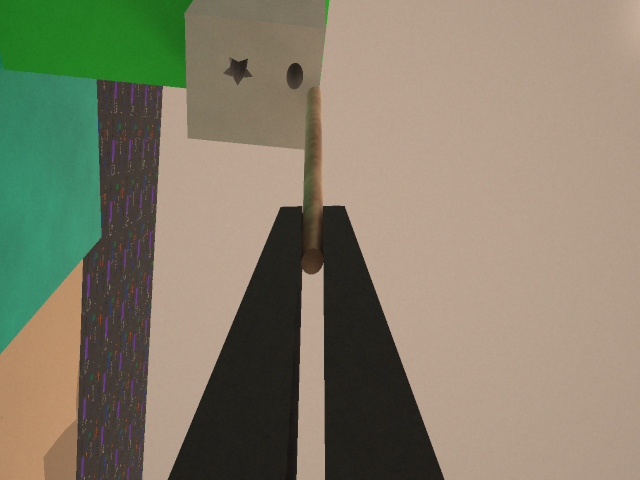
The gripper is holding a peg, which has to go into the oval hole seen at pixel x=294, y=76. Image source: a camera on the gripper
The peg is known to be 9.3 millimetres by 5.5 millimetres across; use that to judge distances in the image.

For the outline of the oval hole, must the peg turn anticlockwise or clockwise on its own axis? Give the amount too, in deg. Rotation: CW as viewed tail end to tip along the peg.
anticlockwise, 1°
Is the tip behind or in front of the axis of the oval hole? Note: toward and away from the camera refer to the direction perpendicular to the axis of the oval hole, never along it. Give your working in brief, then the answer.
Tip at [313, 98], oval hole at [294, 76]
Gap along the axis ≈ 4.2 mm
Pushed straight in, it lands at [313, 93]
Its miss has a component of 16.2 px away from the viewer
Scale that way ≈ 2.7 px/mm
Offset = 16.2 / 2.7 = 6.0 mm
Answer: behind
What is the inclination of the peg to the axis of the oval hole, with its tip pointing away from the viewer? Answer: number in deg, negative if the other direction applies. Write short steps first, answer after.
If it were straight, the peg would be seen about 22° from end-on
It's seen about 29° from end-on
Its tail end leans 29 - 22 = 7° away from the viewer, so its tip points toward the viewer
Answer: -7
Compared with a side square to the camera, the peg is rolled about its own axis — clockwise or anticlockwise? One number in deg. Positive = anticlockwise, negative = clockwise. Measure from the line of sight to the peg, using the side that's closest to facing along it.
-7
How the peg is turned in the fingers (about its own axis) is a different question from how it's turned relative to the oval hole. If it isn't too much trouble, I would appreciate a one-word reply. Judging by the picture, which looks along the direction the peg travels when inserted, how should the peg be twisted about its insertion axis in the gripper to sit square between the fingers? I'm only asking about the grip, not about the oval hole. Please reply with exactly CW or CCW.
CCW
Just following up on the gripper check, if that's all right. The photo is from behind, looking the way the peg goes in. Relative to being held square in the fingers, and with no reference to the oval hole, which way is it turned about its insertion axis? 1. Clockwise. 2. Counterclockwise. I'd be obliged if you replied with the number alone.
1
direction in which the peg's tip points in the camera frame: [0.00, -0.68, 0.74]
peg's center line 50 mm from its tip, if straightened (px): [312, 167]
